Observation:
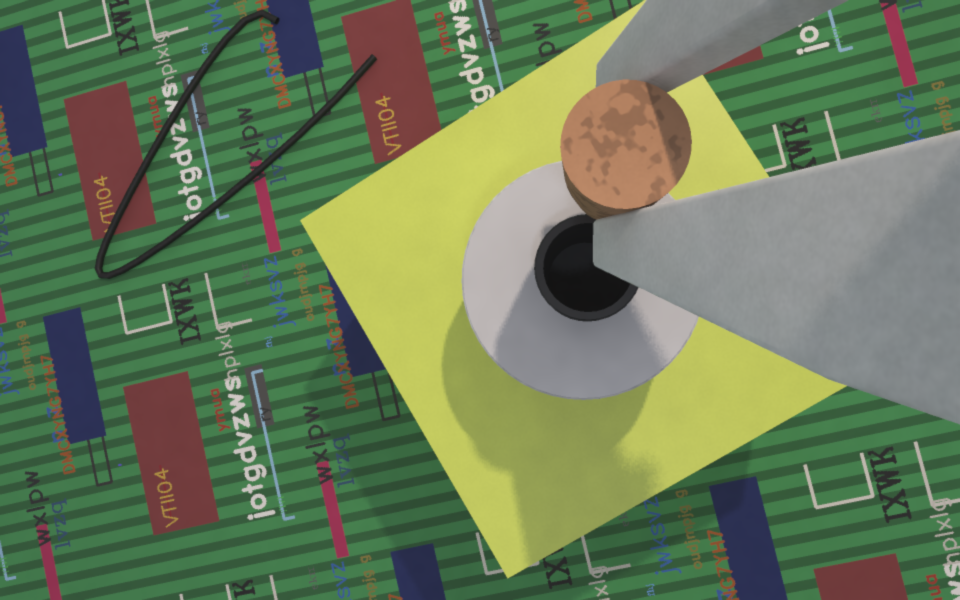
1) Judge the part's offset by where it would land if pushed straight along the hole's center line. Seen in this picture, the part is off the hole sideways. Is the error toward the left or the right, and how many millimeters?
Toward the right, 4.4 mm
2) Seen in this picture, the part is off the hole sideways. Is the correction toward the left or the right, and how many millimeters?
Toward the left, 4.4 mm
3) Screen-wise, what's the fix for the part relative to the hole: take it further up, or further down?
Take it further down on the screen.
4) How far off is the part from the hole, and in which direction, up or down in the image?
16.7 mm up
